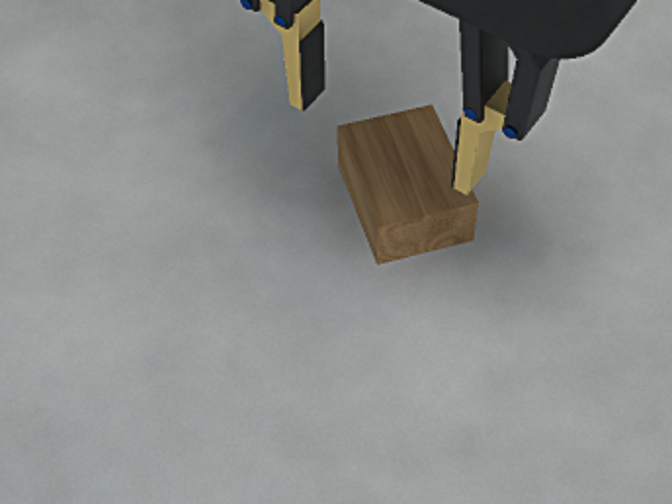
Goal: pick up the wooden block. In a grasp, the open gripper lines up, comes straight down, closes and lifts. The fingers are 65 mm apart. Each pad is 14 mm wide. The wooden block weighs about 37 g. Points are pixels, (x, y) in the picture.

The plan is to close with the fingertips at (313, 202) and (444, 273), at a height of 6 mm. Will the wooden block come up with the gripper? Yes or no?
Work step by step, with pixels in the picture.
Way in: clear.
The fingers overlap it by 20 mm from their tips.
They meet a corner or a slope.
That's too steep for friction to hold.
Answer: No
